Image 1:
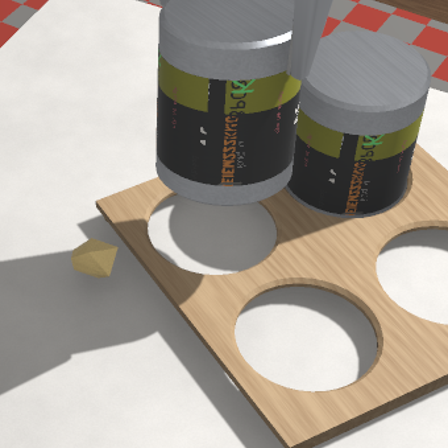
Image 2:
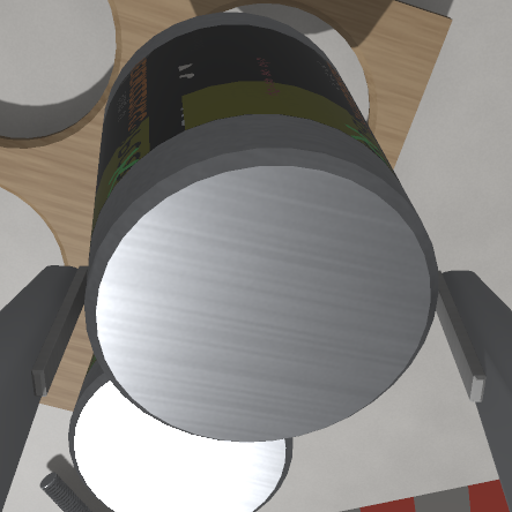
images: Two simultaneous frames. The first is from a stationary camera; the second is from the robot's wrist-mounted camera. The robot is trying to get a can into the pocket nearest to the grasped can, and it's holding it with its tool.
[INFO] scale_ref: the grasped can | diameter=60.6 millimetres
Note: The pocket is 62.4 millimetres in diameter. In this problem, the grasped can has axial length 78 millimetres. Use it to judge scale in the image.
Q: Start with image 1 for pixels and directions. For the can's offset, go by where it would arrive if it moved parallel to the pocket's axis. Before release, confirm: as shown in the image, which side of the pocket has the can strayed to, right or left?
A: Right

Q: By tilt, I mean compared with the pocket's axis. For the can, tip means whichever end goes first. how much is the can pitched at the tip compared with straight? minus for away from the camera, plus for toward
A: +9°

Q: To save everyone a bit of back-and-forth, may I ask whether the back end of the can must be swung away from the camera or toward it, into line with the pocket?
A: Toward

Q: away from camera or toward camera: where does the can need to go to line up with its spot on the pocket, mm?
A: away from camera, 11.1 mm

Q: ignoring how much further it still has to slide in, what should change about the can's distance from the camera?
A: make it farther
